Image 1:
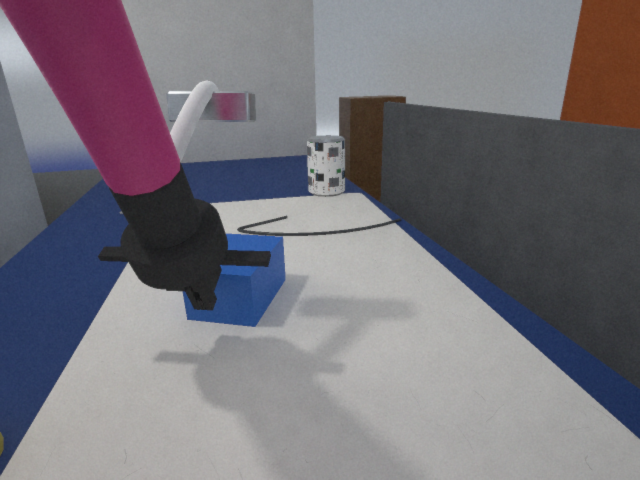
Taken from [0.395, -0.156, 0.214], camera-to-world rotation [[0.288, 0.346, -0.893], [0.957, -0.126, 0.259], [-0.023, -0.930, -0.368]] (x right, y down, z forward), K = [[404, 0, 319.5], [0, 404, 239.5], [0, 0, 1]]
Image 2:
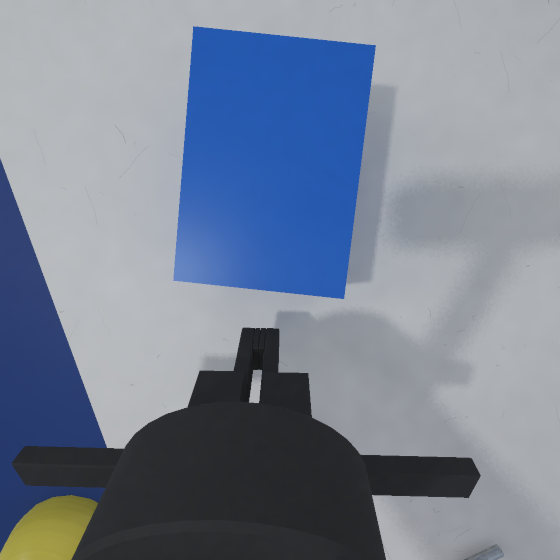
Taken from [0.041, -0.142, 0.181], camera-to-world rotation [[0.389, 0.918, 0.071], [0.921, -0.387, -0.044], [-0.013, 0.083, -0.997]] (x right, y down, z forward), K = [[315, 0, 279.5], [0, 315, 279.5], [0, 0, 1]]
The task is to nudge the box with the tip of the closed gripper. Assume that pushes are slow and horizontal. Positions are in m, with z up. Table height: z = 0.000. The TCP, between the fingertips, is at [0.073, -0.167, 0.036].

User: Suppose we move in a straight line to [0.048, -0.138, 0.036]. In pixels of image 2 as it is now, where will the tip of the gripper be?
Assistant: [297, 264]

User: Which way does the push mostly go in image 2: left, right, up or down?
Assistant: up

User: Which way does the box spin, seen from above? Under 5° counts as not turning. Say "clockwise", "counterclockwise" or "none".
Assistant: counterclockwise
